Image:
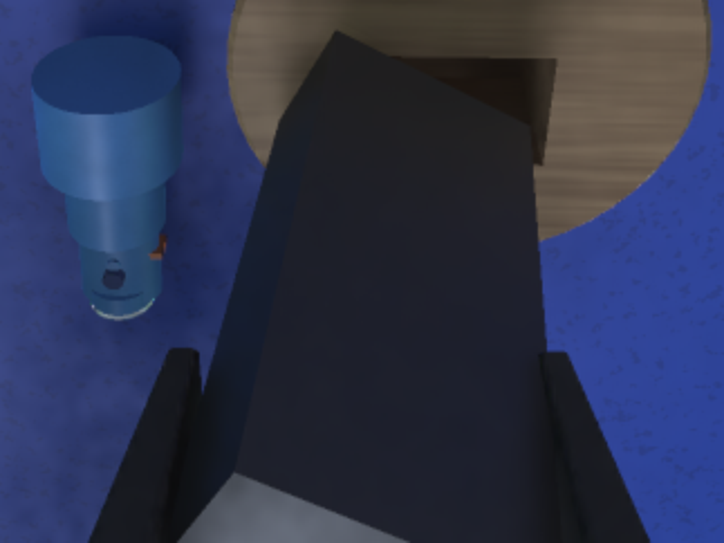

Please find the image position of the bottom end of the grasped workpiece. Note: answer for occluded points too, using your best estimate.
(402, 122)
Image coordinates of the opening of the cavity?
(442, 112)
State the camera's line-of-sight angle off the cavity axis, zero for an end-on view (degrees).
35.5 deg
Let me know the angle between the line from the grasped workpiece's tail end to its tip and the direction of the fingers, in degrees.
6.5 deg
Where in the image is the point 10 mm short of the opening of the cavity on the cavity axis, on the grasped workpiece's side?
(447, 150)
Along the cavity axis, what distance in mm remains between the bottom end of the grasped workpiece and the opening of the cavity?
3.3 mm
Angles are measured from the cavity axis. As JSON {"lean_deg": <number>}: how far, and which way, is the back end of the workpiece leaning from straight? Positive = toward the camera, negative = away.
{"lean_deg": -2.0}
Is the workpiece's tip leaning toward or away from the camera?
It's leaning toward the camera.
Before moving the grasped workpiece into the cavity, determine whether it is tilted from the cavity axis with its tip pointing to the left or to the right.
Right
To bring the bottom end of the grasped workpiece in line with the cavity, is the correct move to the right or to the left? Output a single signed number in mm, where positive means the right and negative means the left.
6.5
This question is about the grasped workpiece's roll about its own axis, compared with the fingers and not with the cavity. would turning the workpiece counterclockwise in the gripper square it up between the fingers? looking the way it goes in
yes
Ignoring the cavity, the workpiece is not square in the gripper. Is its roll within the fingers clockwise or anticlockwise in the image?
Clockwise
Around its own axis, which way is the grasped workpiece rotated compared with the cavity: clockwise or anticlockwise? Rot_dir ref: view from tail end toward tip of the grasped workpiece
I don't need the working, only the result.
Clockwise
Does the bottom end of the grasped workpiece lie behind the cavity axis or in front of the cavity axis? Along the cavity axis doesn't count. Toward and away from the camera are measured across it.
In front
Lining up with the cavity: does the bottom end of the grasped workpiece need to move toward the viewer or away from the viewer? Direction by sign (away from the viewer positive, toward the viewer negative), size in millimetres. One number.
1.1
